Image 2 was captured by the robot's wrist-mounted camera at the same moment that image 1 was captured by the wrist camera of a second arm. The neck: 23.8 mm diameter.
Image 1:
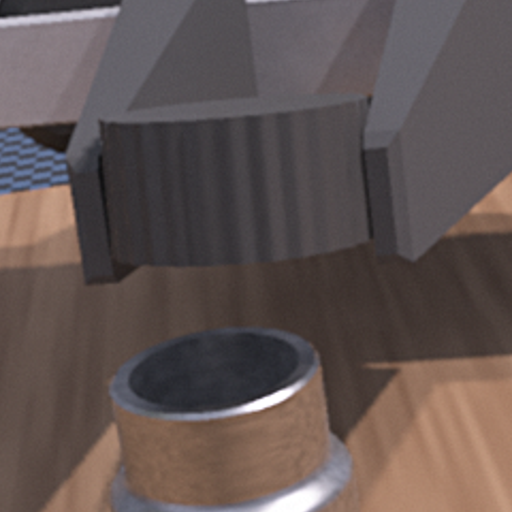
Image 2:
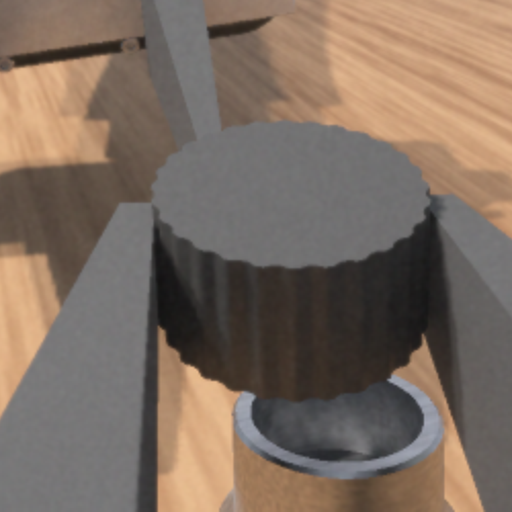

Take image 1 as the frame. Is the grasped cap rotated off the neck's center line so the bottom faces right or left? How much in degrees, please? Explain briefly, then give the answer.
Bottom at (245, 243)
10 mm back along its center line: (237, 153)
If it were straight, that would be at (232, 157)
The difference has a component of 5.3 px right
At about 9.17 px/mm, that's 5.3 / 9.17 = 0.6 mm
Its top leans asin(0.6 / 10) = 3° that way, so its bottom points left
=> Left, 3 deg
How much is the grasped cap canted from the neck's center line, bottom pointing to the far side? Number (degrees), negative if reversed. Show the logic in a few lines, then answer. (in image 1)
If it were straight, the grasped cap would be seen about 70° from end-on
It's seen about 82° from end-on
Its top leans 82 - 70 = 12° to the far side, so its bottom points to the near side
=> -12
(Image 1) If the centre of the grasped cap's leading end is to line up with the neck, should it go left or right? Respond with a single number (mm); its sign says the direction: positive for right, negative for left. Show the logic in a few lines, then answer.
Bottom at (245, 243), neck at (214, 368)
Gap along the axis ≈ 13.7 mm
Pushed straight on, it lands at (261, 356)
Its miss has a component of 49.3 px right
Scale that way ≈ 8.89 px/mm
Offset = 49.3 / 8.89 = 5.5 mm
=> -5.5
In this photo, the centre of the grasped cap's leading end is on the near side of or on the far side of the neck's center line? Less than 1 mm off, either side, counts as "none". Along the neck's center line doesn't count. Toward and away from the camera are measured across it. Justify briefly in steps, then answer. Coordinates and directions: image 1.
Image 1: bottom at (245, 243), neck at (214, 368)
Image 2: bottom at (290, 306), neck at (336, 412)
Let g be the gap along the axis, d the offset away from image 1's camera, and s the offset to the right in image 1
s ≈ 5.5 mm
In image 1 it looks 13.1 mm out along the axis: 0.92 g + 0.4 d - 0.01 s = 13.1
In image 2 it looks 10.4 mm out along the axis: 0.87 g - 0.46 d - 0.17 s = 10.4
Solving: g = 13.7 mm, d = 1.3 mm
=> Far side
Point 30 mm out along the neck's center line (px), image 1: (173, 112)
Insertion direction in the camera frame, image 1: [0.13, 0.94, 0.33]
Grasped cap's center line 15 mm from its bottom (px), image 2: (288, 186)
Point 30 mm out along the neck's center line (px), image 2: (331, 154)
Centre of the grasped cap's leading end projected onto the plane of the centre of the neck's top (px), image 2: (293, 425)
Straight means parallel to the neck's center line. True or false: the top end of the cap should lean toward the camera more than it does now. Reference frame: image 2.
False
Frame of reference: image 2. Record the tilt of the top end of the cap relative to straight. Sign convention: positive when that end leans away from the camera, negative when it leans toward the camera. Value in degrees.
-12°
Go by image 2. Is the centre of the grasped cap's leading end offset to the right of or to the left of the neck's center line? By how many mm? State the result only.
Left, 4.8 mm
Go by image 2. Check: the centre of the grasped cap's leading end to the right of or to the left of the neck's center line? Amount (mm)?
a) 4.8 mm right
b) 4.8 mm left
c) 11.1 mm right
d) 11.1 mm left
b
